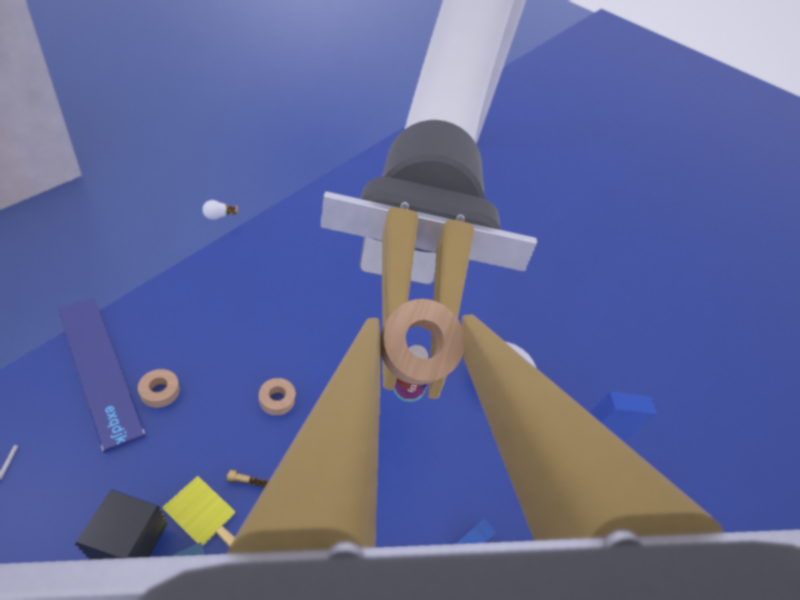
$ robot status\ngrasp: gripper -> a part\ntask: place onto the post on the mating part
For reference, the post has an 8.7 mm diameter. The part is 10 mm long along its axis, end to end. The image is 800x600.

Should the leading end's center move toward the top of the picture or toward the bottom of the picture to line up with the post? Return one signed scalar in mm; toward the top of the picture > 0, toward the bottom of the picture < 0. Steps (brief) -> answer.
Leading end at (417, 344), post at (416, 356)
Gap along the axis ≈ 8.0 mm
Pushed straight on, it lands at (416, 350)
Its miss has a component of 6.0 px toward the top of the picture
Scale that way ≈ 2.55 px/mm
Offset = 6.0 / 2.55 = 2.4 mm
=> -2.4

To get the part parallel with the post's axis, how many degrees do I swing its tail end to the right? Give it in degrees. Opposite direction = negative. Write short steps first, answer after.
Leading end at (417, 344)
10 mm back along its center line: (424, 339)
If it were straight, that would be at (419, 337)
The difference has a component of 5.1 px to the right
At about 2.84 px/mm, that's 5.1 / 2.84 = 1.8 mm
Its tail end leans asin(1.8 / 10) = 10° that way, so its leading end points to the left
=> -10
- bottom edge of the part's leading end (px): (417, 384)
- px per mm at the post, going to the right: 2.6
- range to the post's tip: 20.1 cm
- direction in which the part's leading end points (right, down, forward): [-0.21, 0.28, 0.94]
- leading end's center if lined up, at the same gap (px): (417, 351)
